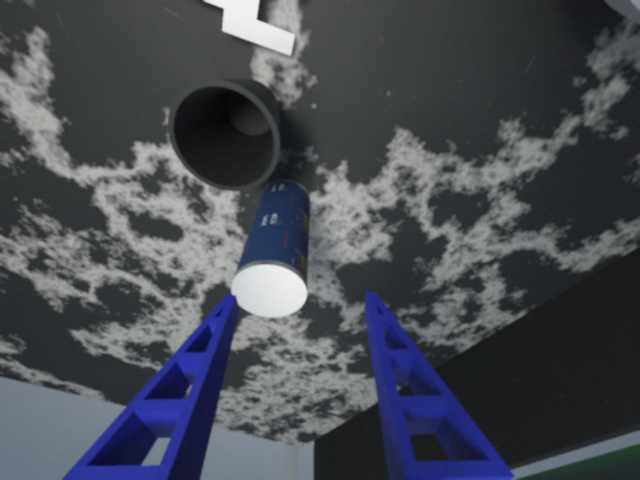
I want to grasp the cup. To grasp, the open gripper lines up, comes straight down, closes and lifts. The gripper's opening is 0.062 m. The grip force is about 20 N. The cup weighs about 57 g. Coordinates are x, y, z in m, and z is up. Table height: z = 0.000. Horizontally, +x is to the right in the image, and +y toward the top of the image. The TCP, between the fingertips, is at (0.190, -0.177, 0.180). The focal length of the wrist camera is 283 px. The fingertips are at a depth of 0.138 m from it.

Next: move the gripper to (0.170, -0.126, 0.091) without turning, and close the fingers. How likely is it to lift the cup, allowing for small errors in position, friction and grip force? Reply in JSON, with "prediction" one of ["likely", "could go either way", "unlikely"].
{"prediction": "could go either way"}

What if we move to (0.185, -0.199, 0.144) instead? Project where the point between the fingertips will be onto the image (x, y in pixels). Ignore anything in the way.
(298, 282)

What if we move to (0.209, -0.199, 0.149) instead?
(335, 286)

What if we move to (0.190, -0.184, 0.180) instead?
(301, 311)

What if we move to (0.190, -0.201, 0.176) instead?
(303, 325)

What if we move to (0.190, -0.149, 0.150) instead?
(302, 221)

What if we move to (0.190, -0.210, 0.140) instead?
(306, 288)

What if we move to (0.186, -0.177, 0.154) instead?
(296, 266)

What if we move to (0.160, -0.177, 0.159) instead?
(249, 272)
